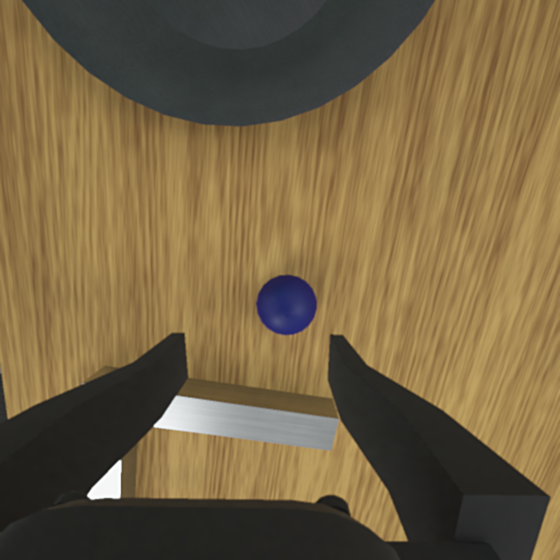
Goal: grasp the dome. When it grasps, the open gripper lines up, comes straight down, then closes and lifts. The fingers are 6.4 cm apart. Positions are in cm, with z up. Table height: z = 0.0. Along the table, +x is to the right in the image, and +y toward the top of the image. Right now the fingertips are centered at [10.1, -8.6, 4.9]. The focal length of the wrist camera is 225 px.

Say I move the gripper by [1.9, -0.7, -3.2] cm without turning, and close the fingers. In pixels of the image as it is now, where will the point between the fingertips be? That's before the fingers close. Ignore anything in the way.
[294, 338]

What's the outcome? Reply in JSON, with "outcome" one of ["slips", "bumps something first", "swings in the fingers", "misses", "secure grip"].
{"outcome": "slips"}
